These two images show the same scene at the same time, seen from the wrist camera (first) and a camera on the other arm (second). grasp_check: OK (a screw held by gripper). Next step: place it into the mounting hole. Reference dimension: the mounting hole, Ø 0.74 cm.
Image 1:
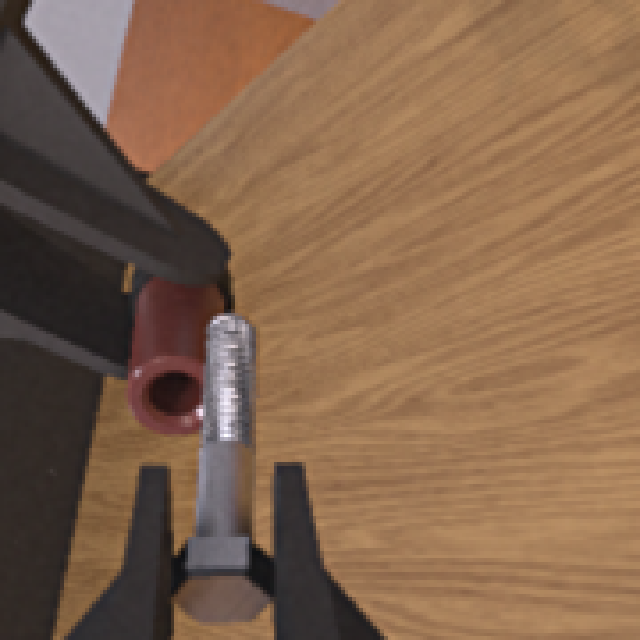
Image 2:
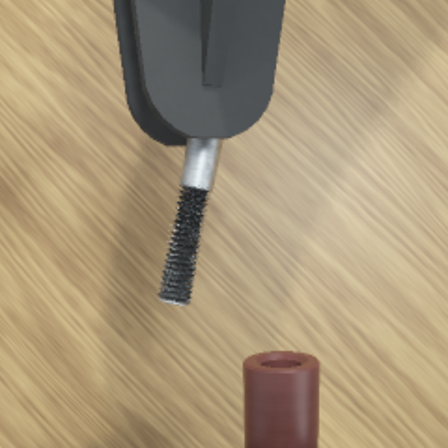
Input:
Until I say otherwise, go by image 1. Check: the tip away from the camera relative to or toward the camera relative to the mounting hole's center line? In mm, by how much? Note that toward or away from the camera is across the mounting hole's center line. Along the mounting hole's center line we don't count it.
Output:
Toward, 16.6 mm

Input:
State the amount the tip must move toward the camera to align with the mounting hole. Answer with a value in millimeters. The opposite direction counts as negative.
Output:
-16.6

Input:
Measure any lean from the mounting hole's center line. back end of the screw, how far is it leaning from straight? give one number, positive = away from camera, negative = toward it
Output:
+12°

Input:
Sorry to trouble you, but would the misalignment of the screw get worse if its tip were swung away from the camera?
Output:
No

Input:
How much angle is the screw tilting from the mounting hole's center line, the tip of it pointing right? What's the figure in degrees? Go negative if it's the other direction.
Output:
2

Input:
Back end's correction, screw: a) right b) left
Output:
a

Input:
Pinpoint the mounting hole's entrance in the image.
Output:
[176, 398]

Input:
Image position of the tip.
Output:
[232, 332]

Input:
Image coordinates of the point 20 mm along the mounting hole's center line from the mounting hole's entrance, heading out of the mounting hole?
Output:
[171, 494]

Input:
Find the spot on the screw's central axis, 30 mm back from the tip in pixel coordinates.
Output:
[223, 541]

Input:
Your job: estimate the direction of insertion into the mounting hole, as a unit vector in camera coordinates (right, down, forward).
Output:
[0.03, -0.33, 0.94]

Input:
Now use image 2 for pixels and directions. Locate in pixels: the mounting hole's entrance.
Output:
[281, 360]

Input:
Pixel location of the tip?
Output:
[173, 302]

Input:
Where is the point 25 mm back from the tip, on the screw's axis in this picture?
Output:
[202, 154]

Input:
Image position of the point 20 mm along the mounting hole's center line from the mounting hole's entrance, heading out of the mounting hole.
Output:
[280, 241]

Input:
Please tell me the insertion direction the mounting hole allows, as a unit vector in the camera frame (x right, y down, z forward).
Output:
[0.01, 0.99, 0.13]

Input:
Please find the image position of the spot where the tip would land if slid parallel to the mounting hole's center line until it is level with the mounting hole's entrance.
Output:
[175, 360]

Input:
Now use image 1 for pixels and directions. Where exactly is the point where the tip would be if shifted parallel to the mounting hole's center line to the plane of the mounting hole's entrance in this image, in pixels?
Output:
[231, 289]

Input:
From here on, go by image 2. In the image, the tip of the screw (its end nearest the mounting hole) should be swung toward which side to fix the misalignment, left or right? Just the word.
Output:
right
